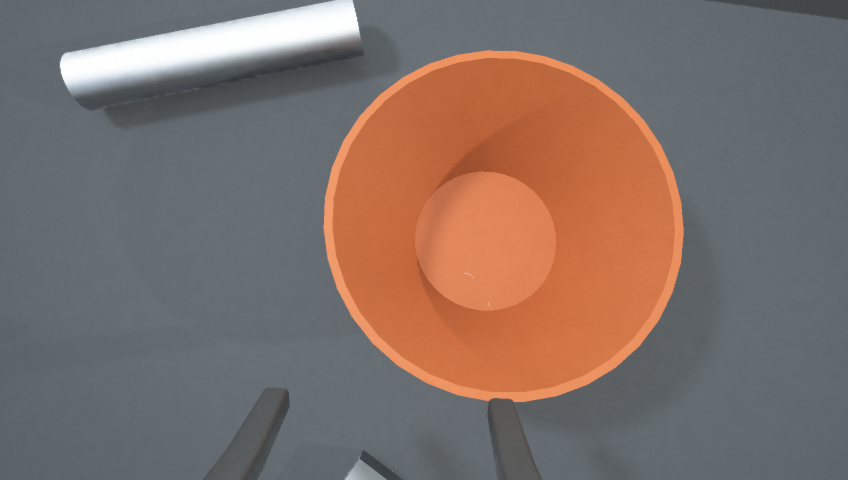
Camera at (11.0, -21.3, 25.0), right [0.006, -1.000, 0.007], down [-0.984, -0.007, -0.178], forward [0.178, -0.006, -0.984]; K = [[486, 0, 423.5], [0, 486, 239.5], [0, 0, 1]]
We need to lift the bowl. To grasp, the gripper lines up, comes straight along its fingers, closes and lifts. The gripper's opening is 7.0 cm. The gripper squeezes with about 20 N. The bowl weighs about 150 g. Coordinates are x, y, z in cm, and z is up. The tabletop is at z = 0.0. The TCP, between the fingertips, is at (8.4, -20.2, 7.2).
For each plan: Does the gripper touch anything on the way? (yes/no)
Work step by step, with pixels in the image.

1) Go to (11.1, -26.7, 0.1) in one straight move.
Path of the gripper's tip: (388, 403) to (527, 327)
Height above the table: 7.2 cm to 0.1 cm
After 1.6 cm, a finger hits the bowl at (523, 400).
Answer: yes
